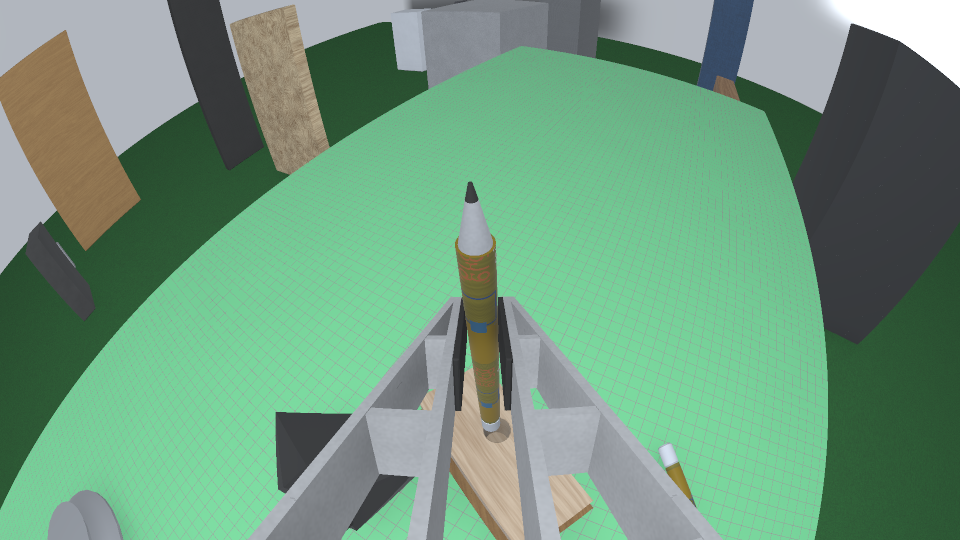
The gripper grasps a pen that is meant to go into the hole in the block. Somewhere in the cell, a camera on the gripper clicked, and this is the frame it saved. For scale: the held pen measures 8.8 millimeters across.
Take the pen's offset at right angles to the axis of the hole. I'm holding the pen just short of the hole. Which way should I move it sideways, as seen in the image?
Right.
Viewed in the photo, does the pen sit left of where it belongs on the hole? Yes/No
Yes
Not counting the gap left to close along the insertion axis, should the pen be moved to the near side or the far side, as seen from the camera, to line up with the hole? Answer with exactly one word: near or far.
near
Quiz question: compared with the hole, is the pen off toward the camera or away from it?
Away from it
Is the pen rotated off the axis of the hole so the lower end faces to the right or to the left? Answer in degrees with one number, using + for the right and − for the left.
1
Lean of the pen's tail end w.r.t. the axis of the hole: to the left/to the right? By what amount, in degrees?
Left, 1°
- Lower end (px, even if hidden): [491, 423]
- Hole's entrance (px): [497, 429]
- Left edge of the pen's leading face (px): [484, 423]
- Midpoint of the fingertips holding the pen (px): [482, 317]
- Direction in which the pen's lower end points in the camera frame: [0.05, 0.67, 0.74]
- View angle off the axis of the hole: 17°
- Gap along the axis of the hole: 0.8 mm
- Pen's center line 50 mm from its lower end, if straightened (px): [490, 381]
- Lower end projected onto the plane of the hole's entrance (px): [491, 424]
